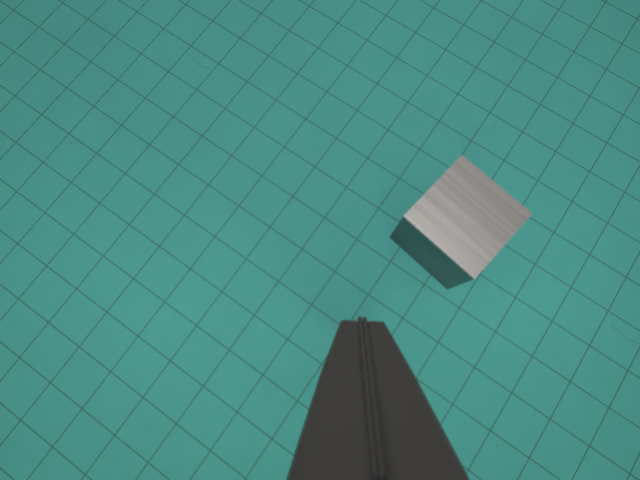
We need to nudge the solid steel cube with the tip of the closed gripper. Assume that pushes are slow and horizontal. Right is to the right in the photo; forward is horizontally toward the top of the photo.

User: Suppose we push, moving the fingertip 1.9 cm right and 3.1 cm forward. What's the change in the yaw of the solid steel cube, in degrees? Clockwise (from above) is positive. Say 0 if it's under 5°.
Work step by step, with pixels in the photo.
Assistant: The push goes from (360, 340) to (427, 226).
In the photo, it goes mostly up.
The center of mass is at (454, 226).
The push's line passes left of the center of mass.
Pushing up, left of the center of mass, turns it clockwise.
Answer: 26

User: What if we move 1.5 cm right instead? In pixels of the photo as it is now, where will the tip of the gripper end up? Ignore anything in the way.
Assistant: (416, 340)
